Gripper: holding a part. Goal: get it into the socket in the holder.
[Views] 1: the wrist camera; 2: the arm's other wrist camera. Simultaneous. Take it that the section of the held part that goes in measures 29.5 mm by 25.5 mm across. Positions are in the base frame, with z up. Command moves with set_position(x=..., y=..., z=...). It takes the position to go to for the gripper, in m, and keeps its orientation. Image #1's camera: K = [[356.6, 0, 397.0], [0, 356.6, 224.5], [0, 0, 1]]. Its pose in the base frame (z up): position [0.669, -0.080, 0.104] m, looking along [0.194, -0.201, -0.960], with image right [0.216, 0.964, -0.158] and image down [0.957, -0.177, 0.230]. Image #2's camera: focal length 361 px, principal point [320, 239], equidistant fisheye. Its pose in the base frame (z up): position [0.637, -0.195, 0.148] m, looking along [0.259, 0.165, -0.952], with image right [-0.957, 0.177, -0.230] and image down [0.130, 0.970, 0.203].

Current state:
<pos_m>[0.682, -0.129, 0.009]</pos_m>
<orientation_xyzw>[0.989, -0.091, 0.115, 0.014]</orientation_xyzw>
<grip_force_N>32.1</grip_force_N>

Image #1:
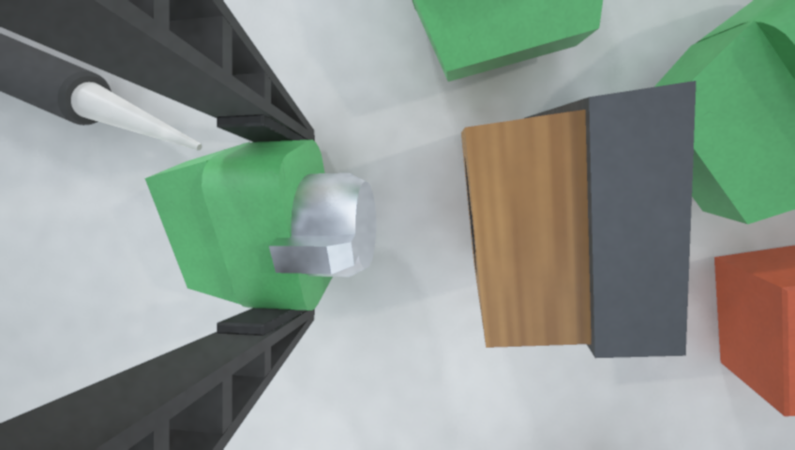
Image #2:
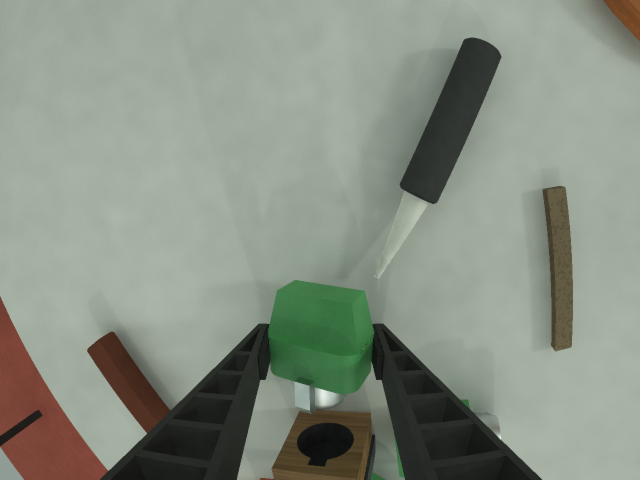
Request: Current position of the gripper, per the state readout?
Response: [0.682, -0.129, 0.009]

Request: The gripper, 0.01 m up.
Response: set_position(x=0.682, y=-0.129, z=0.019)
